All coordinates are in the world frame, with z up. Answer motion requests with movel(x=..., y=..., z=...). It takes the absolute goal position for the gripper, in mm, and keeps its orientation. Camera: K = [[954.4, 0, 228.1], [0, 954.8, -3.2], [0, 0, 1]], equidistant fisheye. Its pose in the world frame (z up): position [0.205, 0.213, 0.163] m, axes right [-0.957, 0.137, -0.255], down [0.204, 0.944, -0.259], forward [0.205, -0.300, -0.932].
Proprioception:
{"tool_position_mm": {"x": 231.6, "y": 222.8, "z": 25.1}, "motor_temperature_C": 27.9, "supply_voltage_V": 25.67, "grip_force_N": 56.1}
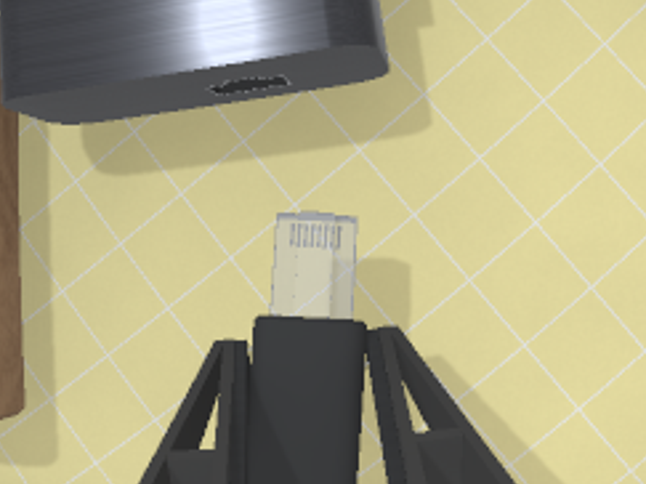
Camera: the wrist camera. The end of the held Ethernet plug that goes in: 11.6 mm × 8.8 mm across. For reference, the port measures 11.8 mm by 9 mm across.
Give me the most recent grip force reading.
56.1 N
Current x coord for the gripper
231.6
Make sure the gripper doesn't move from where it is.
movel(x=231.6, y=222.8, z=25.1)
